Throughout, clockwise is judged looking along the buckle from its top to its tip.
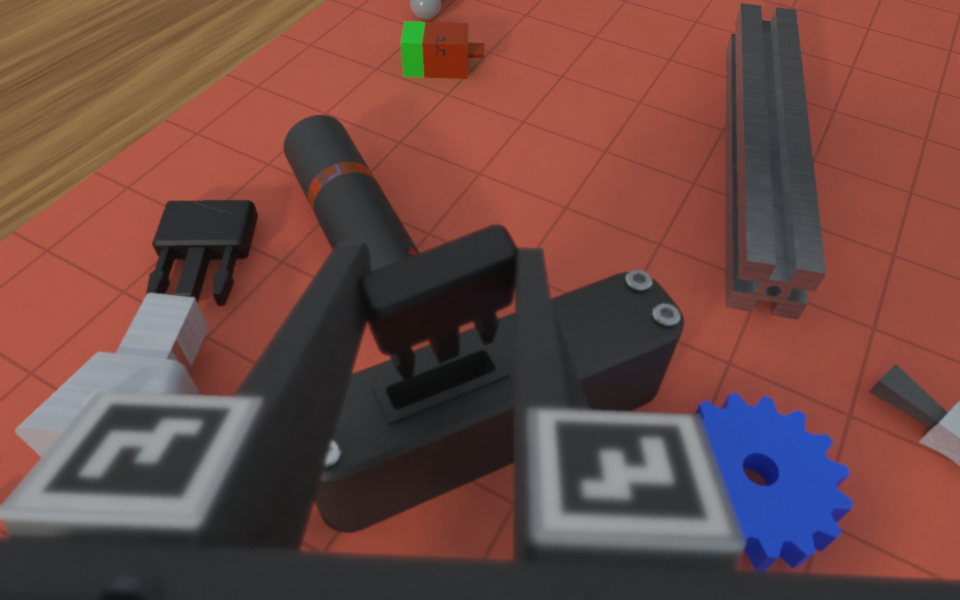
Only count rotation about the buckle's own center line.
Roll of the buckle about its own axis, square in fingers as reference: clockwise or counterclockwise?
counterclockwise
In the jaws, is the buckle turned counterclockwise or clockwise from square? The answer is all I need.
counterclockwise
